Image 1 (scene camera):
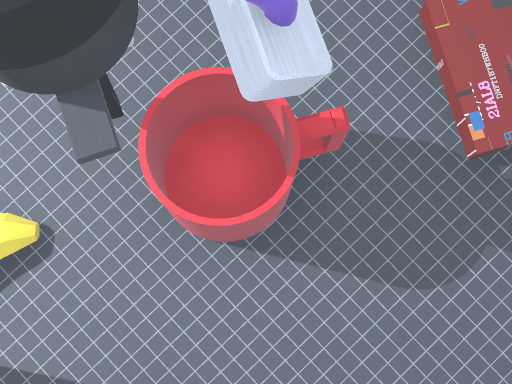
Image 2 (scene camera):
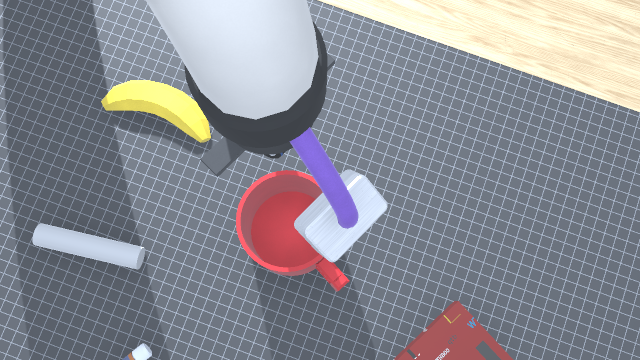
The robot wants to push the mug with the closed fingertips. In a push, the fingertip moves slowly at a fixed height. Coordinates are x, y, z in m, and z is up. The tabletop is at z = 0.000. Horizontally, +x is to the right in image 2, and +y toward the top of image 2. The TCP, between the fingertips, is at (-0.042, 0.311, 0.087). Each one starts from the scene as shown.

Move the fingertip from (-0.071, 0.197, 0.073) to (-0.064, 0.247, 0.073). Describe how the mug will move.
It slides, and turns clockwise by about 25° (seen from above).

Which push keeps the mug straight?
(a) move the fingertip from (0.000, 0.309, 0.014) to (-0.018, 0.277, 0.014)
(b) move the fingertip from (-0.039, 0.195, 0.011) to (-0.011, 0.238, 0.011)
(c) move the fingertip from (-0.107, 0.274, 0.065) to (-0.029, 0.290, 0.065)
(a)

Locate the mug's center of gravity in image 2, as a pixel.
(294, 232)

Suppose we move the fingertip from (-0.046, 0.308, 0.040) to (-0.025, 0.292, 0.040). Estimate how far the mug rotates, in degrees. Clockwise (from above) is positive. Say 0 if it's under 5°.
14

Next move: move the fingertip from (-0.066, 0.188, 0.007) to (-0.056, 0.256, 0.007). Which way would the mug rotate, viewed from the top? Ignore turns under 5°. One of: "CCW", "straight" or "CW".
CW

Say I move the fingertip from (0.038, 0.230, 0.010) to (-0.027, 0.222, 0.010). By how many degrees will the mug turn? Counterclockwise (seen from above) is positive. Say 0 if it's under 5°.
-39

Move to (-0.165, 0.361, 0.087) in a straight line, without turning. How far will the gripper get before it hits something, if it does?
All the way

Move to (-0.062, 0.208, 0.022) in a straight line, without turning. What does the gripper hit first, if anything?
The mug

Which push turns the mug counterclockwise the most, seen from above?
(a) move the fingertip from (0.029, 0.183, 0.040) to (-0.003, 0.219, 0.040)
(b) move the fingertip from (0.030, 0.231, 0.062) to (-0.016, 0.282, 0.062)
(b)

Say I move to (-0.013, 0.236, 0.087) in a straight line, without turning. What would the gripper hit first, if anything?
The mug

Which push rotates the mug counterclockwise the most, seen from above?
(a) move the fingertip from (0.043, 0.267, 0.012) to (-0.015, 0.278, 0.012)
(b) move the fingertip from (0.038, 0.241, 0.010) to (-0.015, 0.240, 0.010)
(a)
